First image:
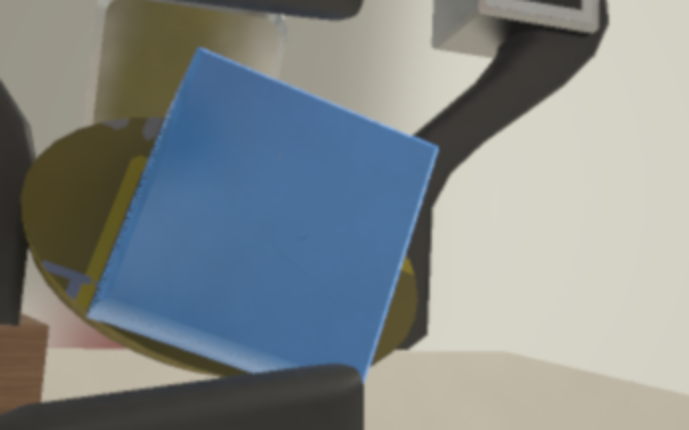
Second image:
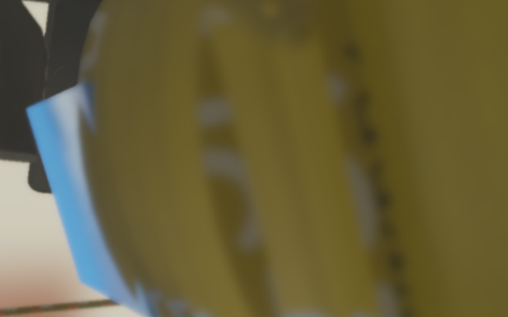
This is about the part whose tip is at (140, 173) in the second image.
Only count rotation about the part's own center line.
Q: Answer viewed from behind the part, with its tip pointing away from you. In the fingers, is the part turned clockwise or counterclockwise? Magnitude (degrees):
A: Counterclockwise, 15°
